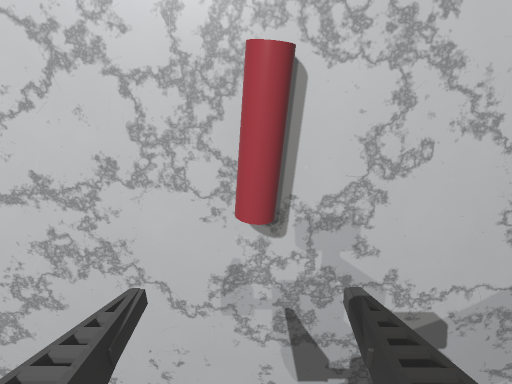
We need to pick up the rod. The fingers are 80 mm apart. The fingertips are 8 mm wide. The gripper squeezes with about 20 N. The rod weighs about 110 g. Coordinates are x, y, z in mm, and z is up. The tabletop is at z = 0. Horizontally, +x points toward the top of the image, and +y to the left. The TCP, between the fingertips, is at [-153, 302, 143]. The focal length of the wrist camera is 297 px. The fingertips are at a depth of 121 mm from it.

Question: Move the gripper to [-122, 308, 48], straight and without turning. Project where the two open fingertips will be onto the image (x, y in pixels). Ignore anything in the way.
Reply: [183, 162] and [302, 159]

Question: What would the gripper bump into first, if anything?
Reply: Nothing
